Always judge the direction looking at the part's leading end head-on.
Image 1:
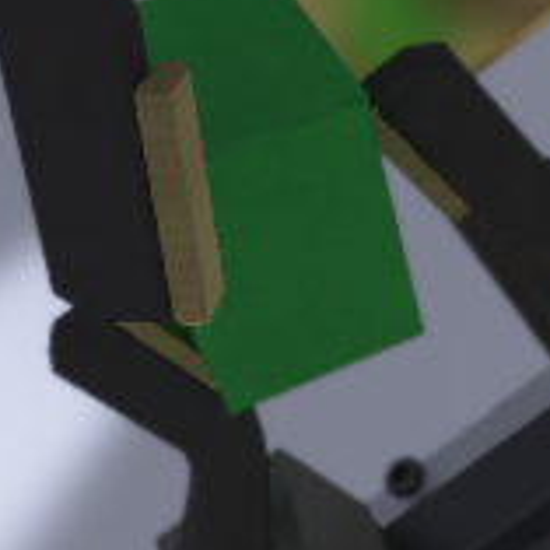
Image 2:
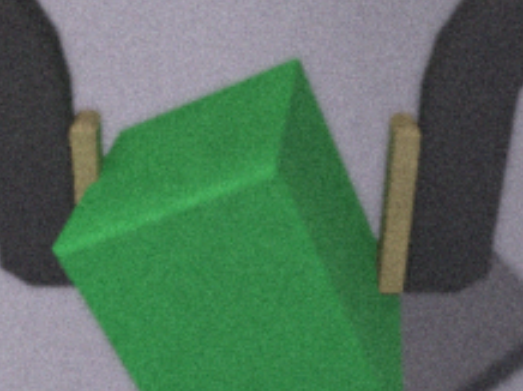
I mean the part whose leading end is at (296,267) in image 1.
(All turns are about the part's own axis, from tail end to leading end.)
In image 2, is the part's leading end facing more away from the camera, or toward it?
Away
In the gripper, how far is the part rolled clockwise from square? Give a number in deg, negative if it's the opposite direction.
+25
